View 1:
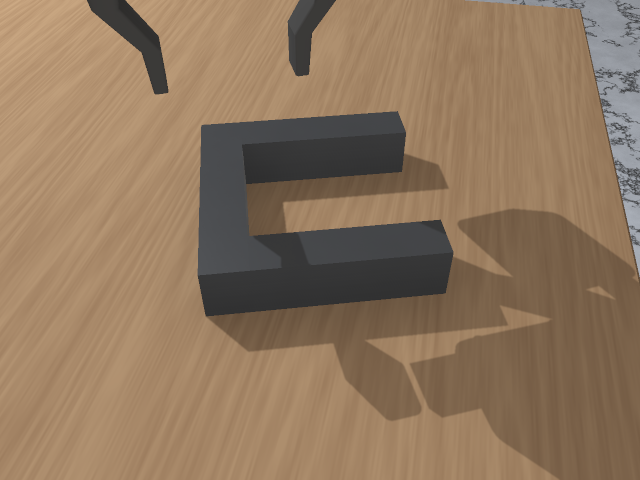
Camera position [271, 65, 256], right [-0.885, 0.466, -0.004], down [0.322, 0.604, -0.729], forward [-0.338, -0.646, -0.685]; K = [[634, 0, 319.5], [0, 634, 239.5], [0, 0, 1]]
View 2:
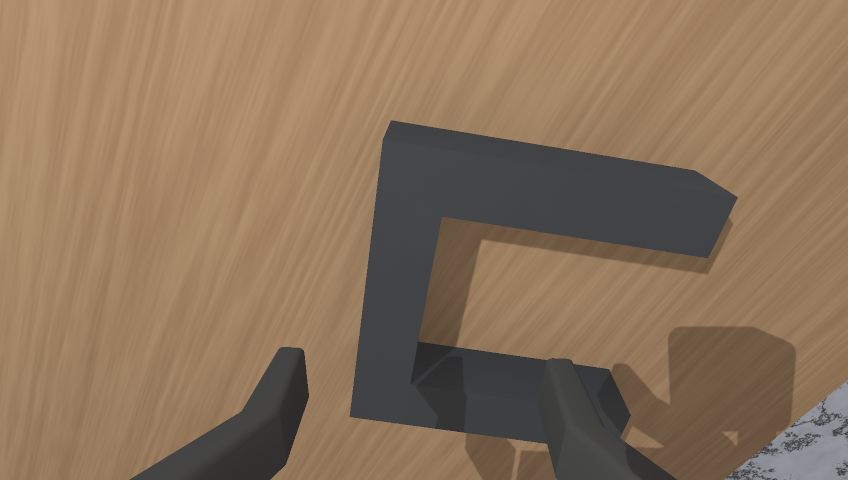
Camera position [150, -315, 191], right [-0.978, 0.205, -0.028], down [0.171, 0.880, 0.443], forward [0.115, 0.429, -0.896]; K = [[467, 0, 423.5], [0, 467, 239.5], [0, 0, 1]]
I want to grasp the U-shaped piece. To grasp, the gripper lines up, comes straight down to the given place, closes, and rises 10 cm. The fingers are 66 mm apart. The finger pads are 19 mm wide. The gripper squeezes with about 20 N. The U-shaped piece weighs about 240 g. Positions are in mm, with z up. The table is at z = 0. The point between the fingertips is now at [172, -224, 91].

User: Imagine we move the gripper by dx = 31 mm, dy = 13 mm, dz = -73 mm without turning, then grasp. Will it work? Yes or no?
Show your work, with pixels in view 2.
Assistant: Open fingertips: [291, 291] and [440, 297]
Their height above the table: 19 mm
Way in: clear.
The fingers overlap it by 13 mm from their tips.
Width at the pads: 26 mm
Once gripped, the pads press on it about 5° from head-on.
Weight: about 240 g
Center of mass: [483, 297], 39 mm horizontally from the middle of where it's gripped
The pads can hold that.
Answer: Yes

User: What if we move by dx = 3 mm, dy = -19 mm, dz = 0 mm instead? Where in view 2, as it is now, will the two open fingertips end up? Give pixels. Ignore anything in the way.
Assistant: [273, 320] and [523, 331]
